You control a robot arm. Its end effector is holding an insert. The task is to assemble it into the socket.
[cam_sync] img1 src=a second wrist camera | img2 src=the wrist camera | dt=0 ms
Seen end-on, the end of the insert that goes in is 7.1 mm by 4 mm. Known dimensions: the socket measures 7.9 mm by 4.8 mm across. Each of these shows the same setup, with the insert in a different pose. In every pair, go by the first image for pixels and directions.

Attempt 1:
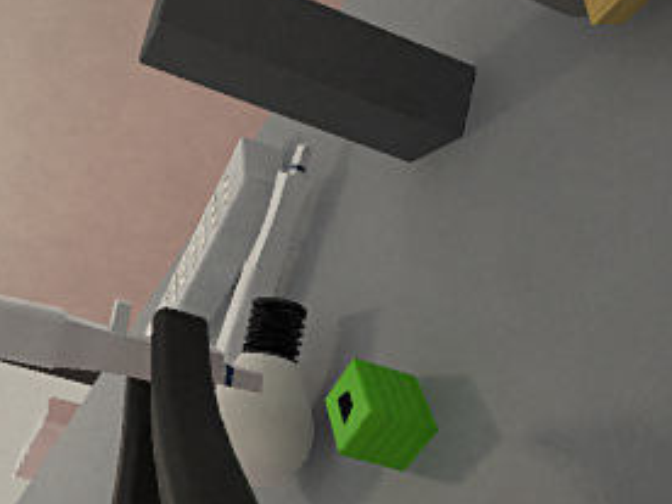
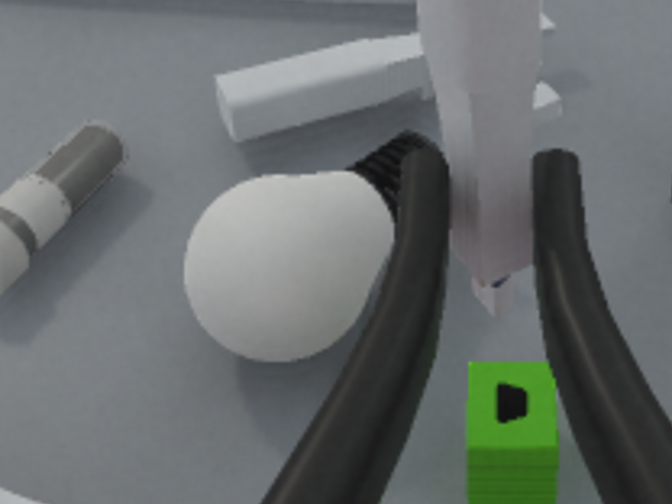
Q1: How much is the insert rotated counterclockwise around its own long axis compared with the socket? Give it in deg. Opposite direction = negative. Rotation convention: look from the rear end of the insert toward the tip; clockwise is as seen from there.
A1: 30.9
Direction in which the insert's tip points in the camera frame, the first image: [0.95, 0.22, 0.21]

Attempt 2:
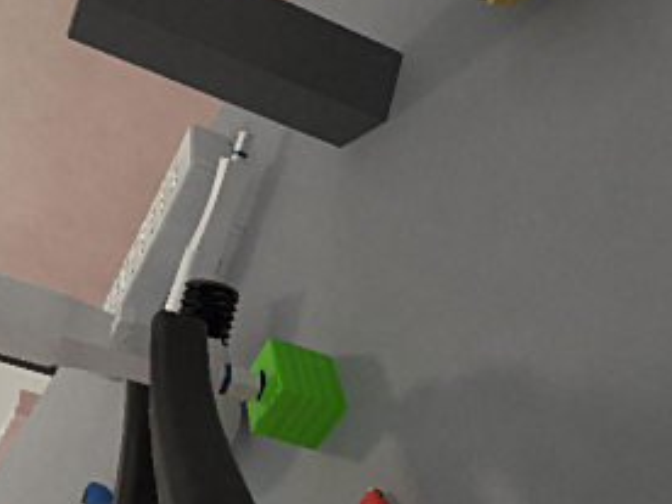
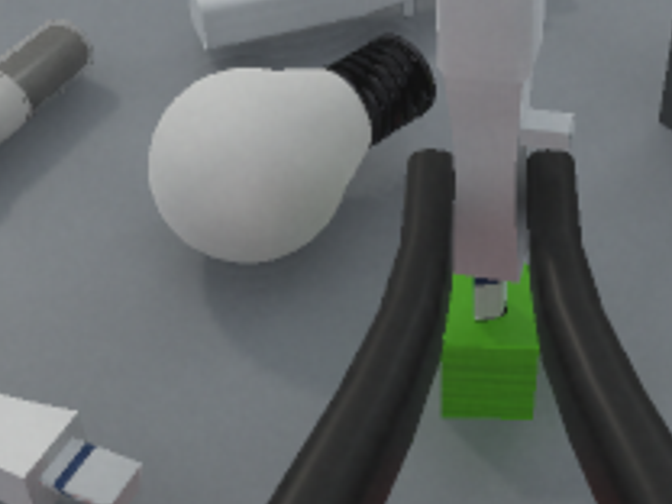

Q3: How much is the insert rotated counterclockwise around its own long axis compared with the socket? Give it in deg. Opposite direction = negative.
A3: -11.3
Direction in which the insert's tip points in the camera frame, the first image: [0.94, 0.28, 0.21]
